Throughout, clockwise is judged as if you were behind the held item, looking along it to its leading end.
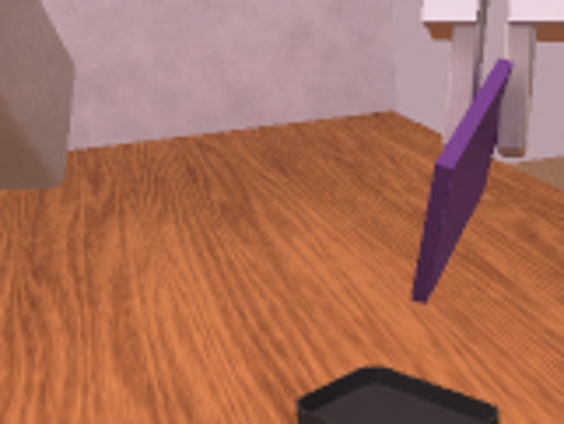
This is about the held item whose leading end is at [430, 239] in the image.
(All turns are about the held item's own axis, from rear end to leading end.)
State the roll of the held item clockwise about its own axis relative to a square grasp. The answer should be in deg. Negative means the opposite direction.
-12.3

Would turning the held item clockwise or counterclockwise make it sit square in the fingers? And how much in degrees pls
Clockwise, 12.3°
